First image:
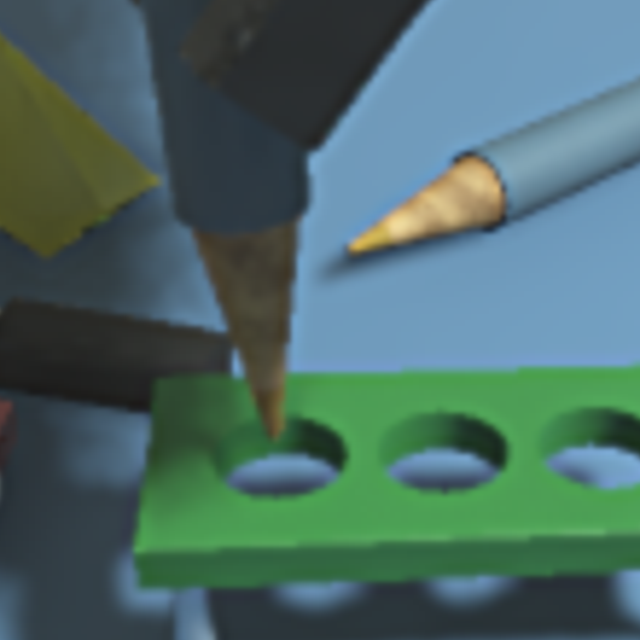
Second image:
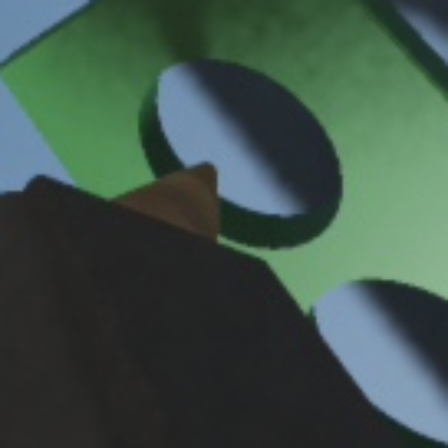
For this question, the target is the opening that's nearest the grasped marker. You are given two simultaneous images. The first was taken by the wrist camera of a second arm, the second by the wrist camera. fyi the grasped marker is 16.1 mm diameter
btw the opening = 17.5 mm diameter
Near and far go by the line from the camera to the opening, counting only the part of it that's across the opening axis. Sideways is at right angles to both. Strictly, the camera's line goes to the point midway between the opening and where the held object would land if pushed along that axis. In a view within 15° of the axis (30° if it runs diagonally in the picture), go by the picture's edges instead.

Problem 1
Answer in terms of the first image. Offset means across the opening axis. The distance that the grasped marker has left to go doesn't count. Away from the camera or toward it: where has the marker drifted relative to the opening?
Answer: Toward it

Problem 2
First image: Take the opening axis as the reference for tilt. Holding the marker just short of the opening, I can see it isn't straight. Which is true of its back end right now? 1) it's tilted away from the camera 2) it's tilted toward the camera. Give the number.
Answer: 1

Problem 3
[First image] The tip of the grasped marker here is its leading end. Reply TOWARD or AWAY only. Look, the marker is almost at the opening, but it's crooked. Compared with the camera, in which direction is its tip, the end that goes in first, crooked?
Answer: TOWARD

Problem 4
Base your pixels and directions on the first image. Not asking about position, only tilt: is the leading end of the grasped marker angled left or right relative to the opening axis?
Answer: Right

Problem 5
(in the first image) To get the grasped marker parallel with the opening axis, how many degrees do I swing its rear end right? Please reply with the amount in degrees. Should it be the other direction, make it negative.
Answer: 3

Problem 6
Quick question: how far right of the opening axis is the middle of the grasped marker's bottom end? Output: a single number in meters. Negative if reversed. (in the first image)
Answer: -0.0007

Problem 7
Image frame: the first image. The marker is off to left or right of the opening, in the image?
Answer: Left
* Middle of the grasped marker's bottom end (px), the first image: (273, 435)
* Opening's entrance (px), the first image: (280, 456)
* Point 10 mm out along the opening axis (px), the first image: (276, 393)
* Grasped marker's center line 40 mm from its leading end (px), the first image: (235, 143)
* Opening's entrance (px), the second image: (234, 152)
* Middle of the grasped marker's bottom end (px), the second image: (208, 170)
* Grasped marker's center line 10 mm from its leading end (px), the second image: (182, 211)
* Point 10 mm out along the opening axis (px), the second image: (209, 200)
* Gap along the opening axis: 0.0043 m
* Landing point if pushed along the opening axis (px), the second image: (218, 151)
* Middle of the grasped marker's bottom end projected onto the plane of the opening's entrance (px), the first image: (275, 461)
